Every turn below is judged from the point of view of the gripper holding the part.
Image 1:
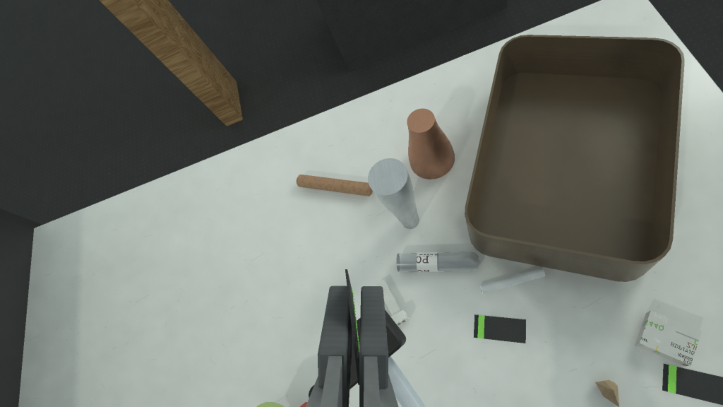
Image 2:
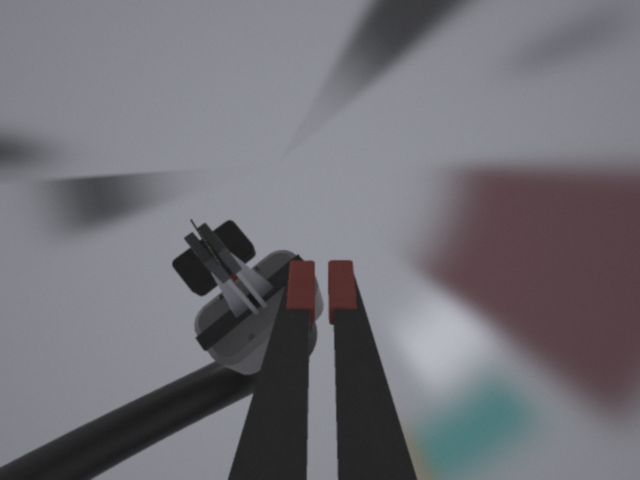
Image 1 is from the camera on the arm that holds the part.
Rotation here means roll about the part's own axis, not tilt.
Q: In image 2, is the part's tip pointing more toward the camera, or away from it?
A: toward

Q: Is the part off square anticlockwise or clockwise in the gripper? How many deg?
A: anticlockwise, 7.4°
